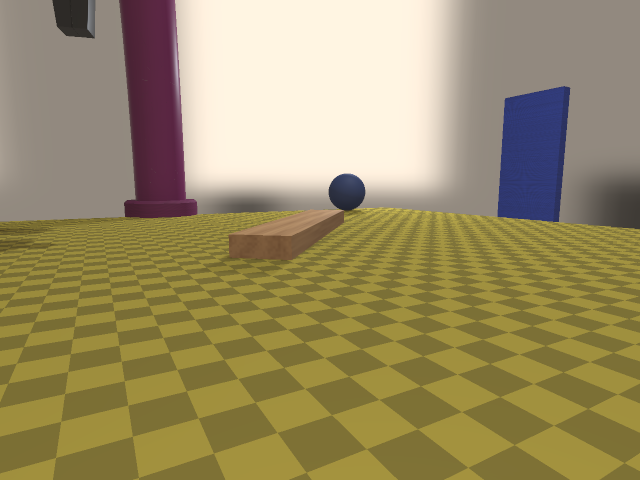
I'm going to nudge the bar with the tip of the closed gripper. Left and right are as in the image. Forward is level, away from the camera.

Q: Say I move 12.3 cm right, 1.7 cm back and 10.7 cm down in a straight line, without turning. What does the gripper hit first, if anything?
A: Nothing
